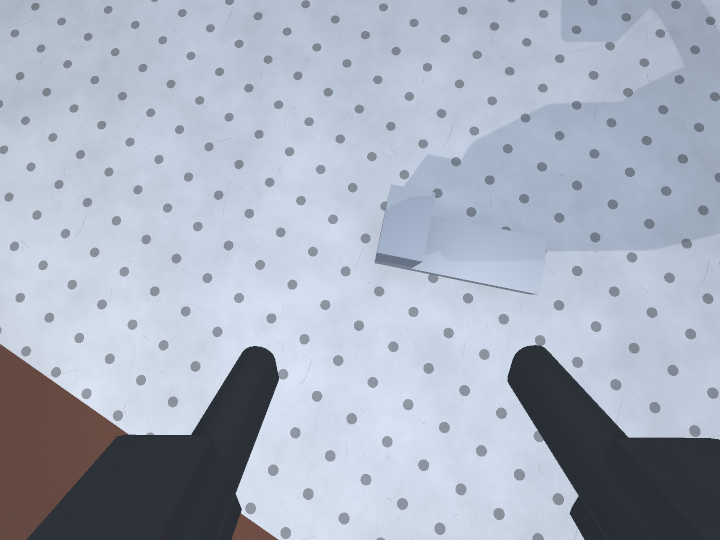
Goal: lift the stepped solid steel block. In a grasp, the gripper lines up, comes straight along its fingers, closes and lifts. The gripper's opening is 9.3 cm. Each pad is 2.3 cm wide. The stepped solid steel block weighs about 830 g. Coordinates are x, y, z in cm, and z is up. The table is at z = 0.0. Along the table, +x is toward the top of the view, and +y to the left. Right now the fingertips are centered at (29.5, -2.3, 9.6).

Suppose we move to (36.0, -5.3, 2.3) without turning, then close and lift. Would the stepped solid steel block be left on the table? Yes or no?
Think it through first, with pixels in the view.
Open fingertips: (358, 243) and (489, 241)
Their height above the table: 2.3 cm
Way in: clear.
The fingers overlap it by 3.3 cm from their tips.
Width at the pads: 3.0 cm
Once gripped, the pads press on it about 5° from head-on.
Weight: about 830 g
Center of mass: (434, 242)
The pads can hold that.
Answer: No
